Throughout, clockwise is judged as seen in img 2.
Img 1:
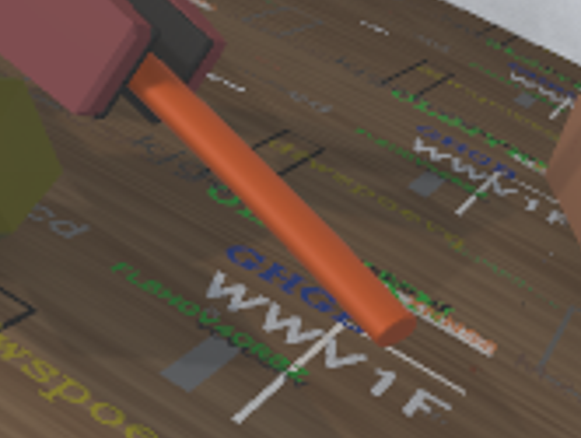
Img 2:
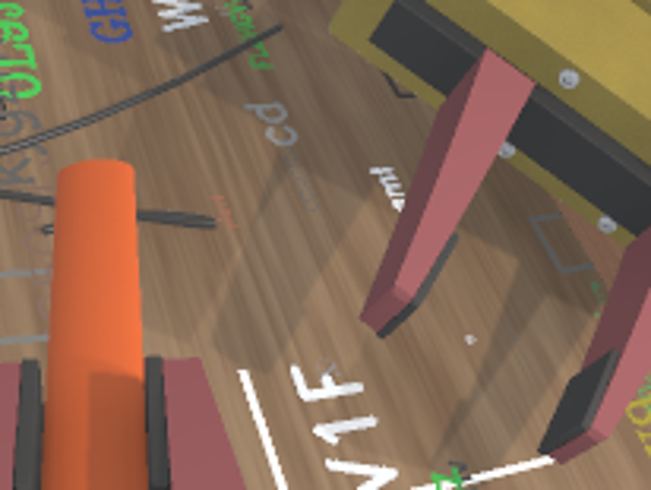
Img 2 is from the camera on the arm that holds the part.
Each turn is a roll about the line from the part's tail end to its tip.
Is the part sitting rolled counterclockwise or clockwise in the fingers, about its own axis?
counterclockwise
